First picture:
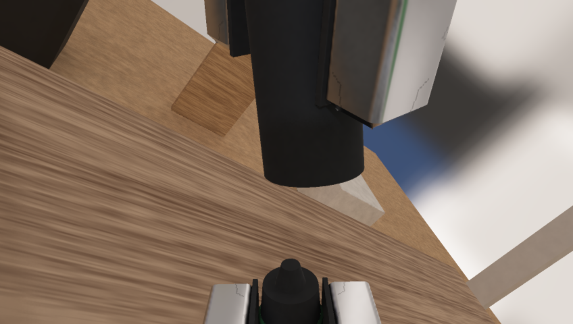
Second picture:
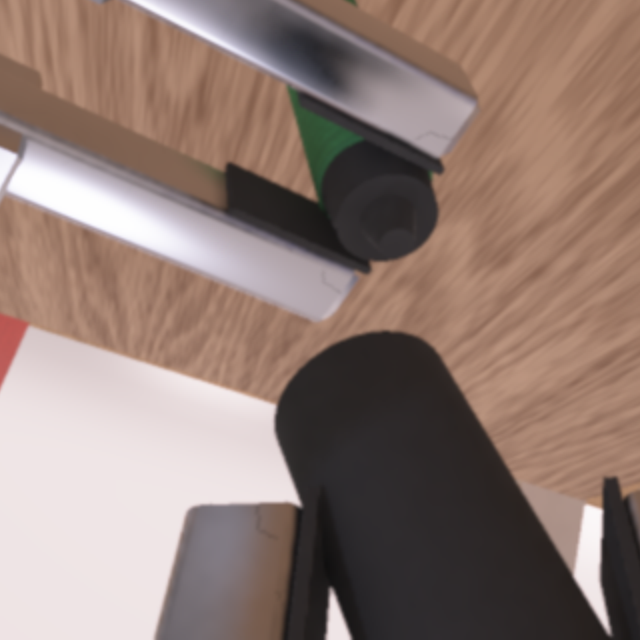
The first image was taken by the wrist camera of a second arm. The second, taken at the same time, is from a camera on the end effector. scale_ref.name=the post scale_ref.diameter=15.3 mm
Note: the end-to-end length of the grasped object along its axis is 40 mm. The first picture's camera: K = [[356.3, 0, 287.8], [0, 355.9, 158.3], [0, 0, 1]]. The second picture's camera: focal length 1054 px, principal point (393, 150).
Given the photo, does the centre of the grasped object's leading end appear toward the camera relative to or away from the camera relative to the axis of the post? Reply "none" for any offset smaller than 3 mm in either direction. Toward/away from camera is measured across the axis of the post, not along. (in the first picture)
toward

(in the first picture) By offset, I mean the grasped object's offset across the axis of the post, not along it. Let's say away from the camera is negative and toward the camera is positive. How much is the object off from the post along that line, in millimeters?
+9 mm

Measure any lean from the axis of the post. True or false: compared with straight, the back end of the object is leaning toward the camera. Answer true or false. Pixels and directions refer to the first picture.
false

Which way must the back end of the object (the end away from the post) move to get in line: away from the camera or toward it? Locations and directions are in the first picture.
Toward it

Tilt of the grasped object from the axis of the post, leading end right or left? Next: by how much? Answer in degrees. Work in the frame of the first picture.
right, 5°

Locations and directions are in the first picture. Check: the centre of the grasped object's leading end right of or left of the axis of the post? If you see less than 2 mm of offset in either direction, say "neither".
right

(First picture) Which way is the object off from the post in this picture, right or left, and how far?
Right, 5 mm

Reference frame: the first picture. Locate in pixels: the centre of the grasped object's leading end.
(313, 171)

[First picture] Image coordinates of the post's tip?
(290, 264)

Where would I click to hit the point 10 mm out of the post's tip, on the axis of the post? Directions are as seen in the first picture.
(290, 228)

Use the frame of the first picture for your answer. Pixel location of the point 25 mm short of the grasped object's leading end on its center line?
(303, 30)

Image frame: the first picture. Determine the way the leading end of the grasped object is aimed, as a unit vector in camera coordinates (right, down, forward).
[0.09, 0.96, 0.25]

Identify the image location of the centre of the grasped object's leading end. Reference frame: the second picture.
(361, 402)

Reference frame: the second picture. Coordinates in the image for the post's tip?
(397, 243)

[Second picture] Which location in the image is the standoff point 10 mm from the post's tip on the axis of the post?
(414, 292)

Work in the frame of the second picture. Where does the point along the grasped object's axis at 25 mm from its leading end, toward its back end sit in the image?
(459, 604)

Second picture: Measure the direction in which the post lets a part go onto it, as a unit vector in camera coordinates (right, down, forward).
[-0.21, -0.50, 0.84]

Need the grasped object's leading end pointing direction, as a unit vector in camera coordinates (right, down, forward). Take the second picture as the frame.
[-0.35, -0.48, 0.81]

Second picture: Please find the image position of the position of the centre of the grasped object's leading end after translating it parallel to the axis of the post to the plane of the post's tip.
(320, 243)

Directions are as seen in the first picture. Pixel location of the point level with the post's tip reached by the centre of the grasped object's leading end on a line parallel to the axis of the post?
(310, 290)

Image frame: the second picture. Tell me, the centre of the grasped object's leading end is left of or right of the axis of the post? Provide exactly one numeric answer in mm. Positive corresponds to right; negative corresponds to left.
-9

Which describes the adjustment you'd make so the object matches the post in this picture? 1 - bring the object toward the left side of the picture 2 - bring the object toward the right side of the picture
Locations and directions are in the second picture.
2
